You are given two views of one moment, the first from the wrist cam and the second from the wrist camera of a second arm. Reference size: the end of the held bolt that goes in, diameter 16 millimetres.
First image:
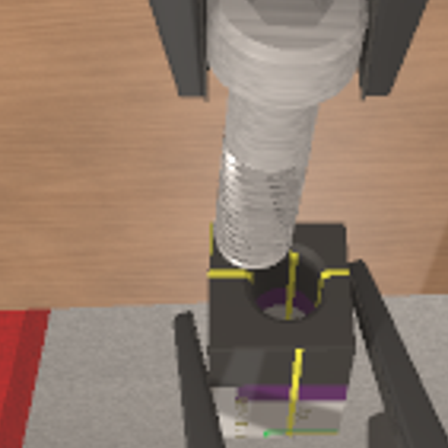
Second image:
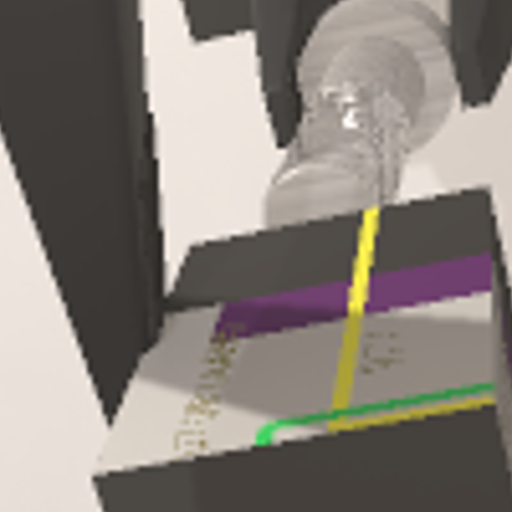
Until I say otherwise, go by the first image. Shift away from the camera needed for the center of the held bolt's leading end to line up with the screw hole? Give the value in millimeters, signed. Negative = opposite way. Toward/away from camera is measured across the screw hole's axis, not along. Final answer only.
6
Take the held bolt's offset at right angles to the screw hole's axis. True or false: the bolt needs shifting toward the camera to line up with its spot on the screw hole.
False
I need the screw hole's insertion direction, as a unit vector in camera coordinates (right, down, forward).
[-0.03, 0.70, 0.71]
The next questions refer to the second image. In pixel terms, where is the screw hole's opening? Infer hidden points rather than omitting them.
[387, 343]
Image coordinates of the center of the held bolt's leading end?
[323, 223]
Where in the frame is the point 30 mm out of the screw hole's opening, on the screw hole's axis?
[398, 240]
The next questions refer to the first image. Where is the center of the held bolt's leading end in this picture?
[252, 235]
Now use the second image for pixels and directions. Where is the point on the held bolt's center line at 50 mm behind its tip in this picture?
[369, 99]
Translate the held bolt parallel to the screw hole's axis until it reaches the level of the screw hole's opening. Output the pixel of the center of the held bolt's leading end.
[300, 317]
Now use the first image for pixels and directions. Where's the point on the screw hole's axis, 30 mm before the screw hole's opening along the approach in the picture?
[294, 208]
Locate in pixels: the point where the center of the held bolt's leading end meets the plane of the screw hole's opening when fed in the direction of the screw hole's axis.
[250, 302]
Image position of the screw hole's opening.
[287, 281]
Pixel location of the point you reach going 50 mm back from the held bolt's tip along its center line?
[277, 76]
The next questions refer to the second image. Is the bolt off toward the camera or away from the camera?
toward the camera
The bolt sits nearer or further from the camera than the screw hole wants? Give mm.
Nearer, 1 mm.
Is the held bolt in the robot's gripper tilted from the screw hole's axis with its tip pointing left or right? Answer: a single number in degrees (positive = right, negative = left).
-3
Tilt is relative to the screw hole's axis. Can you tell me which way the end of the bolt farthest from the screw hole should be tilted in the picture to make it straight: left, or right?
Left
